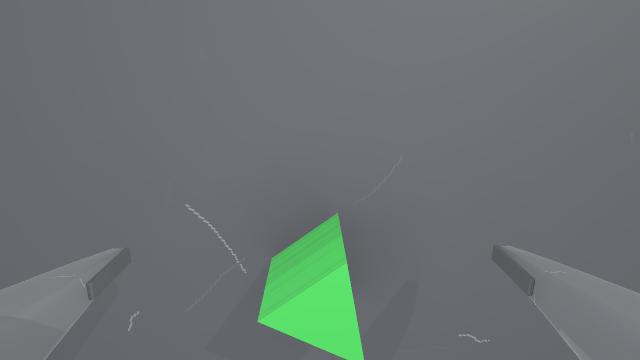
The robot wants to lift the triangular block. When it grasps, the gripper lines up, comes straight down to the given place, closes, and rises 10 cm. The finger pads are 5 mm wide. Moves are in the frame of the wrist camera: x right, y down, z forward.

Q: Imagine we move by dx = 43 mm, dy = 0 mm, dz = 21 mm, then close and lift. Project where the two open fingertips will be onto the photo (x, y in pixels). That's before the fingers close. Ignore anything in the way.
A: [283, 242] and [585, 240]

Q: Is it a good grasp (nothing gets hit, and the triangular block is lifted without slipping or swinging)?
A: No.
